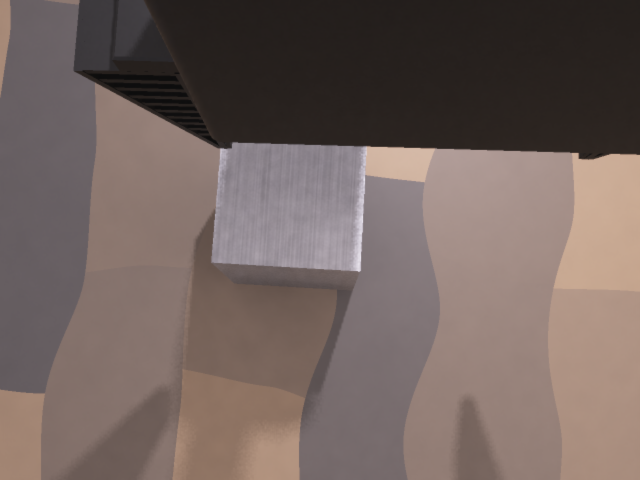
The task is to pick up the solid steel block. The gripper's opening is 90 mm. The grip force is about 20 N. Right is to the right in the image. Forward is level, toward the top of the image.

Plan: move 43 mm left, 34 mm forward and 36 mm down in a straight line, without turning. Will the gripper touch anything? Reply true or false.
false
